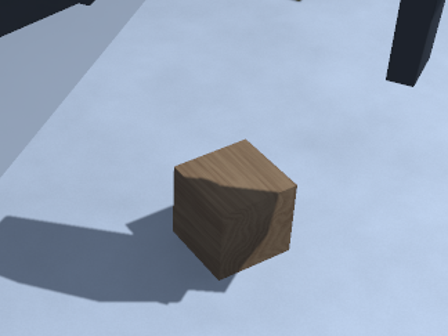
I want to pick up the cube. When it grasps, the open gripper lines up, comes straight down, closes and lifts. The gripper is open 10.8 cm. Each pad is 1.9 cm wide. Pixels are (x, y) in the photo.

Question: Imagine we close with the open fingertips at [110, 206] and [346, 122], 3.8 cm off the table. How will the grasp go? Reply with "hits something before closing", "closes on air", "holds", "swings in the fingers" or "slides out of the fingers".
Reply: closes on air
